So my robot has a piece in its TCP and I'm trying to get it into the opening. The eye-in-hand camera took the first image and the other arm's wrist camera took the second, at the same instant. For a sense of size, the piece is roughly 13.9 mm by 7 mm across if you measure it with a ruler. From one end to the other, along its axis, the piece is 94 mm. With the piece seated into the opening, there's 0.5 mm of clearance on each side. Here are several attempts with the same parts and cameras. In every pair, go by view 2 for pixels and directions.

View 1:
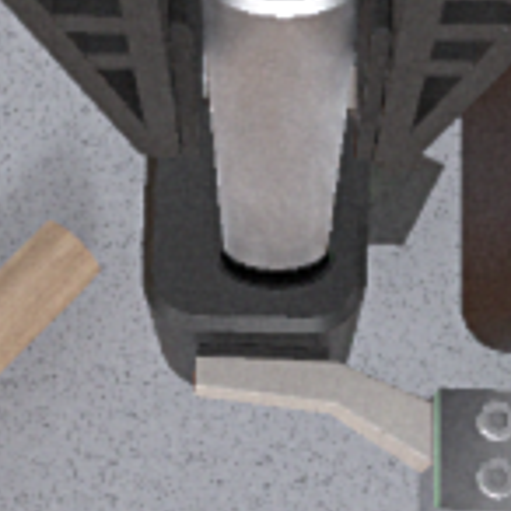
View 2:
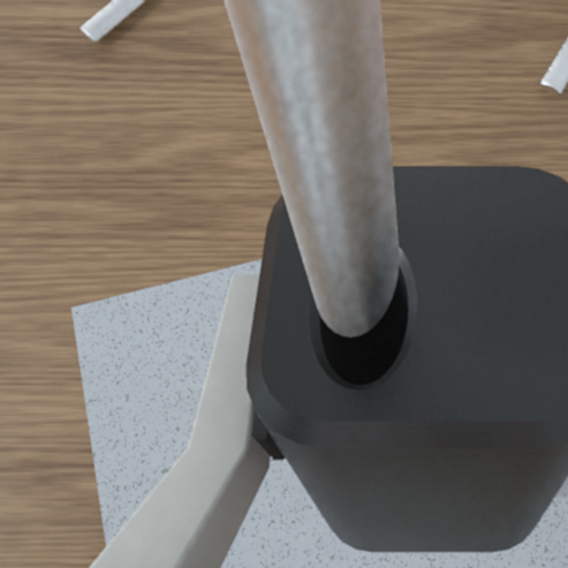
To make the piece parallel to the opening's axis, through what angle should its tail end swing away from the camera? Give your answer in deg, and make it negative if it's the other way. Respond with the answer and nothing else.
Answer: 0
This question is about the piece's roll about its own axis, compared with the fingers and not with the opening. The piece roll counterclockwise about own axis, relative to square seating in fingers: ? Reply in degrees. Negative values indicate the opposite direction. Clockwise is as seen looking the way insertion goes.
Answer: 0
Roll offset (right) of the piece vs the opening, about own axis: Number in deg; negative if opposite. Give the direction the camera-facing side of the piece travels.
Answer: 0
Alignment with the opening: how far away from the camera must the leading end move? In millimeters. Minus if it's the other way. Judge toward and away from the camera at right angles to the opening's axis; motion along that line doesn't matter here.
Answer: 0.0
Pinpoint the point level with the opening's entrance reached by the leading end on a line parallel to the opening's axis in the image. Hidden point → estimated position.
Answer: [363, 305]

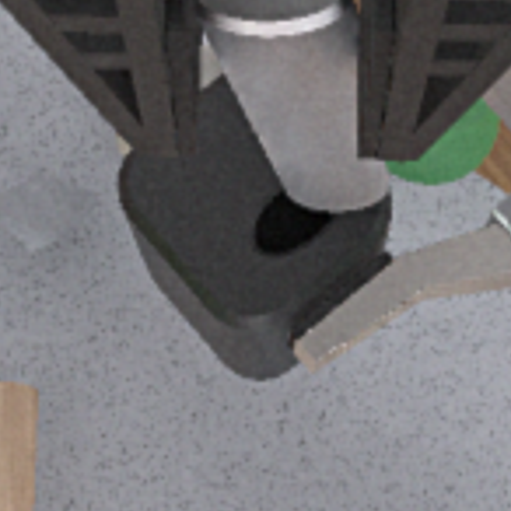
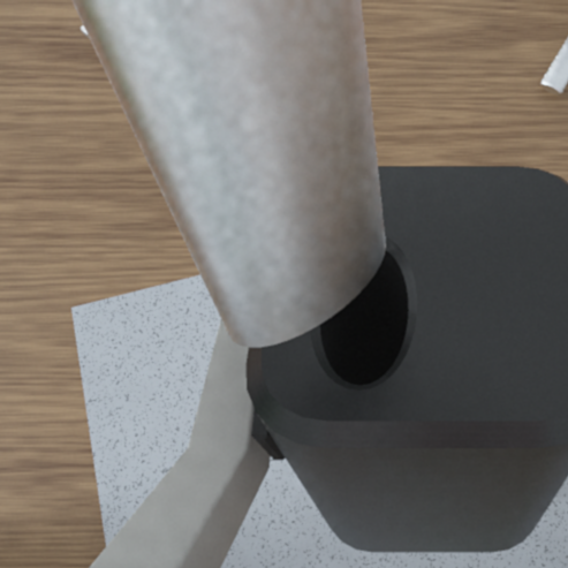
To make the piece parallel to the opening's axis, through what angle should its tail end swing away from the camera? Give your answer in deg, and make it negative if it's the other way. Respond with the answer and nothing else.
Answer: -6
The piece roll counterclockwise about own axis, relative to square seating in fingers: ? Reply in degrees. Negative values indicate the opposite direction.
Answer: 0
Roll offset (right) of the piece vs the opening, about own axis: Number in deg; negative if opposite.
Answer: -42
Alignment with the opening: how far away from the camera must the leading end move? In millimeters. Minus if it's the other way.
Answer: 3.8
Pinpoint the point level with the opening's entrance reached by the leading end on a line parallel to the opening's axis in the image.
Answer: [330, 352]

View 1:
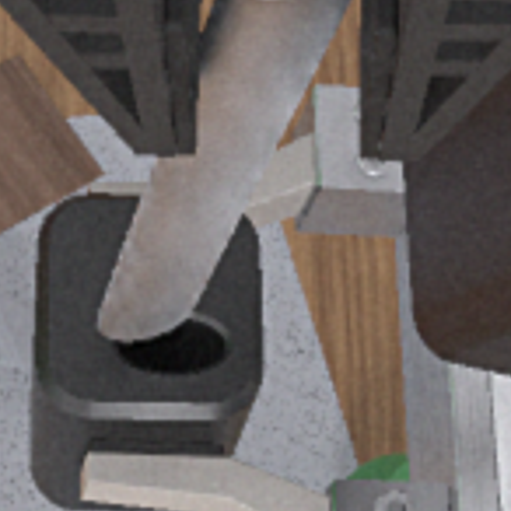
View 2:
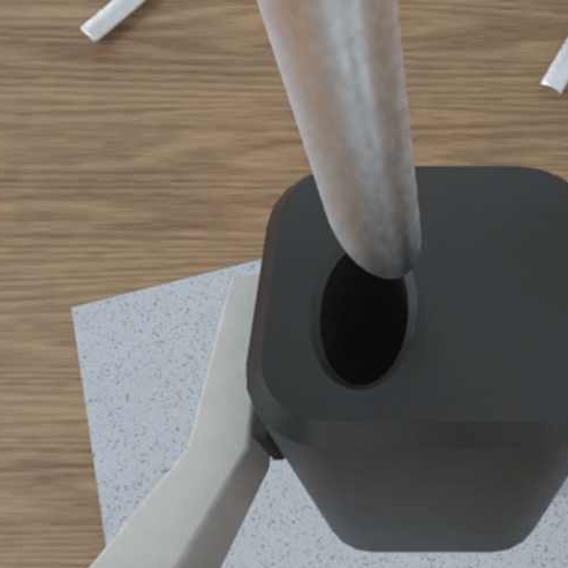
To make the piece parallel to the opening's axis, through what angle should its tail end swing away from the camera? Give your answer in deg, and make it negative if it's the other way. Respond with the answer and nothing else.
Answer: 3
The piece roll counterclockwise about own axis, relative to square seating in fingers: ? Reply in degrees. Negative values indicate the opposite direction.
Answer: 25
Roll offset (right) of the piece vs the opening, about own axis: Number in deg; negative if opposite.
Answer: 22
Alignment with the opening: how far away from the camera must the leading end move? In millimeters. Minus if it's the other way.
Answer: -3.9
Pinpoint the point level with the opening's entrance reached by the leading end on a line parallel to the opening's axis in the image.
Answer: [378, 267]
